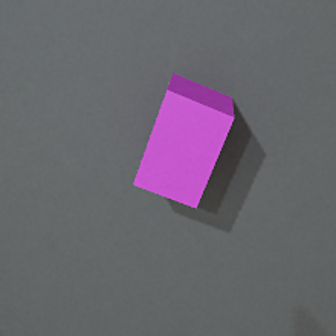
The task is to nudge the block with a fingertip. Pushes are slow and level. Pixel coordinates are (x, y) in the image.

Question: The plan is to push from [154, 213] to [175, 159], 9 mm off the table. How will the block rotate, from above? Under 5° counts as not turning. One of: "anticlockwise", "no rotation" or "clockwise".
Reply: no rotation
